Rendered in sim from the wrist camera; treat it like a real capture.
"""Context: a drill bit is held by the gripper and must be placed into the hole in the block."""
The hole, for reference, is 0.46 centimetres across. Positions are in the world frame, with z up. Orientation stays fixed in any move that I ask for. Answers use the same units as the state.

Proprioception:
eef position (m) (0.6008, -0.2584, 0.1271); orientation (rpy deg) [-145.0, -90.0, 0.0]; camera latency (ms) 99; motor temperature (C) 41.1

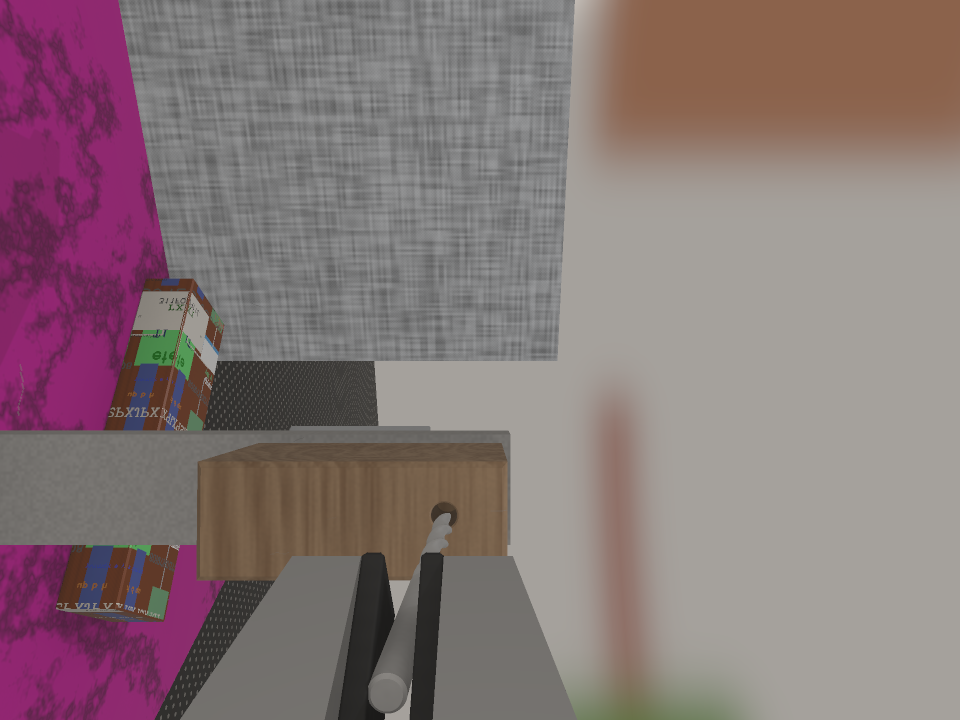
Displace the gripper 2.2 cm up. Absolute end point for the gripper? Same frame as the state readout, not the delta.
(0.6008, -0.2584, 0.1491)
